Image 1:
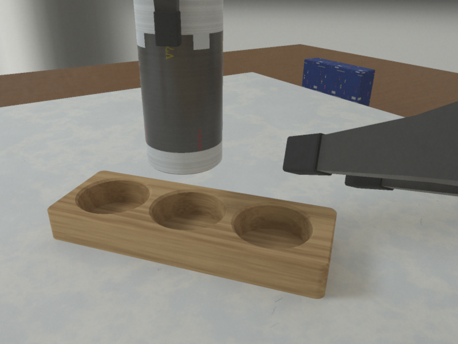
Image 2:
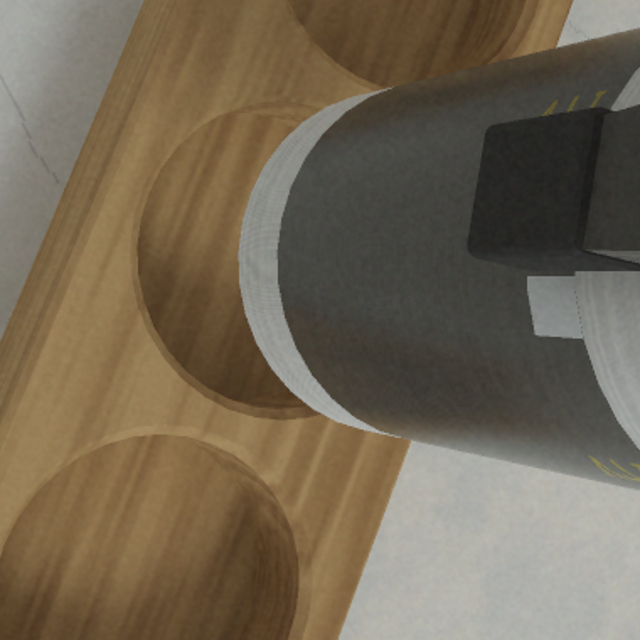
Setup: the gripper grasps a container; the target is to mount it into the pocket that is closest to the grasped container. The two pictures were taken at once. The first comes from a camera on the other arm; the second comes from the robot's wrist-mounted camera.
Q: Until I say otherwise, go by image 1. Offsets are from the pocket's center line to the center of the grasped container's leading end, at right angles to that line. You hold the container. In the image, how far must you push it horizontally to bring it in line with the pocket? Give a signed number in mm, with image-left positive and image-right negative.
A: -1.5 mm
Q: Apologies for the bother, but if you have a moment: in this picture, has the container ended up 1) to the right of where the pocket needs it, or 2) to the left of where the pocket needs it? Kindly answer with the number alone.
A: 2
